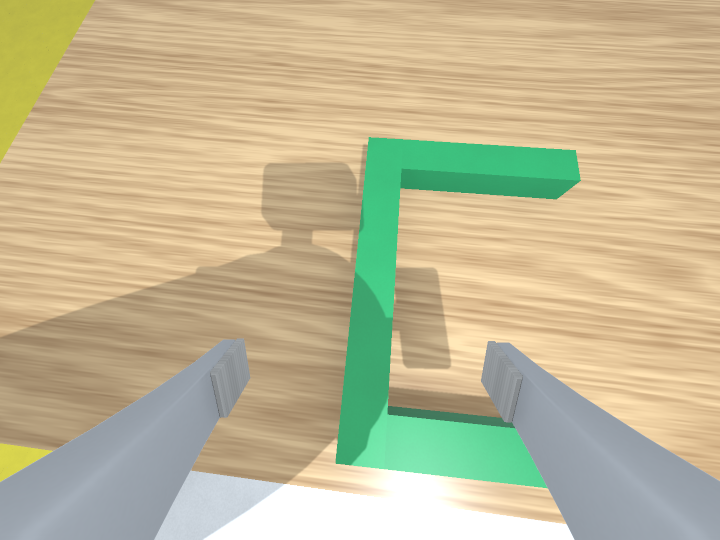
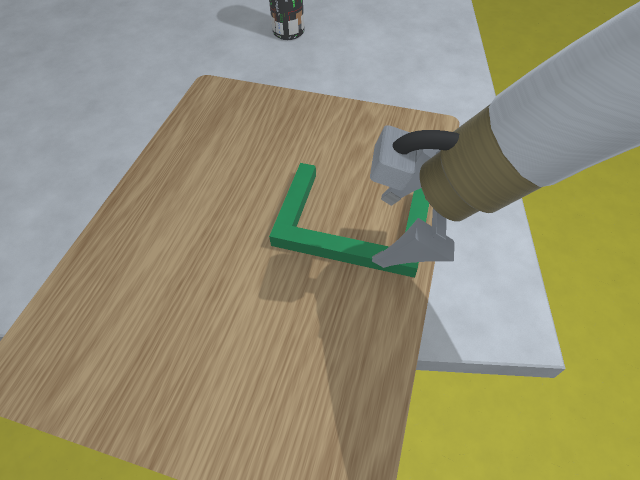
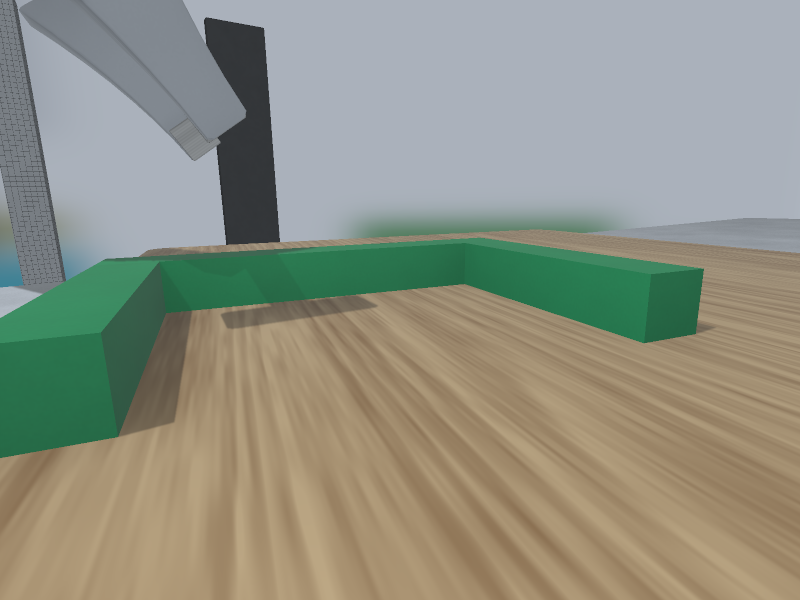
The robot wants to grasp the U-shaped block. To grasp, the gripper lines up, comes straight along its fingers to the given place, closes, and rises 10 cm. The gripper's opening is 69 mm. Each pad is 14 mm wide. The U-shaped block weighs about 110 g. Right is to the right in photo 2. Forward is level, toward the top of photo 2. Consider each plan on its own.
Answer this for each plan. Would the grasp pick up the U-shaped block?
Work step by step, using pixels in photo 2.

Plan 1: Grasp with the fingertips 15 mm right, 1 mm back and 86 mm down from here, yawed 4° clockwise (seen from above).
Open fingertips: (382, 303) and (393, 251)
Their height above the table: -27 mm
Way in: a finger hits the U-shaped block at (423, 232).
Answer: No

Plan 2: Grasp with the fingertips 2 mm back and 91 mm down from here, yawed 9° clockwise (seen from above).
Open fingertips: (366, 305) and (383, 255)
Their height above the table: -32 mm
Way in: a finger hits the U-shaped block at (422, 239).
Answer: No

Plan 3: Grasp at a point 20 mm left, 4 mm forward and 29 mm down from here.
Open fingertips: (354, 272) and (363, 218)
Their height above the table: 30 mm
Way in: clear.
Between the pads: nothing. They close 9 mm short of it.
Answer: No

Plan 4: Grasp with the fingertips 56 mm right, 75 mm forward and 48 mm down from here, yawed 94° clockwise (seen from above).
Open fingertips: (392, 196) and (452, 207)
Their height above the table: 11 mm
Way in: clear.
The fingers overlap it by 14 mm from their tips.
Width at the pads: 19 mm
Once gripped, the pads press on it head-on.
Weight: about 110 g
Center of mass: (349, 227)
The pads can hold that.
Answer: Yes

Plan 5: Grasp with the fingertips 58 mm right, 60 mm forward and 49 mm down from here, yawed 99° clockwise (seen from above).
Open fingertips: (395, 205) and (456, 220)
Their height above the table: 10 mm
Way in: clear.
The fingers overlap it by 15 mm from their tips.
Width at the pads: 19 mm
Once gripped, the pads press on it head-on.
Weight: about 110 g
Center of mass: (349, 227)
The pads can hold that.
Answer: Yes

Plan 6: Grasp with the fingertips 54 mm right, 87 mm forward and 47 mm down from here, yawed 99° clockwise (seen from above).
Open fingertips: (389, 186) and (448, 200)
Their height above the table: 12 mm
Way in: clear.
The fingers overlap it by 13 mm from their tips.
Width at the pads: 20 mm
Once gripped, the pads press on it head-on.
Weight: about 110 g
Center of mass: (349, 227)
The pads can hold that.
Answer: Yes

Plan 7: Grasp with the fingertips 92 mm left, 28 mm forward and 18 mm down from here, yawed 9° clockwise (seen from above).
Open fingertips: (275, 245) and (301, 196)
Their height above the table: 41 mm
Way in: clear.
Between the pads: nothing. They close 22 mm short of it.
Answer: No
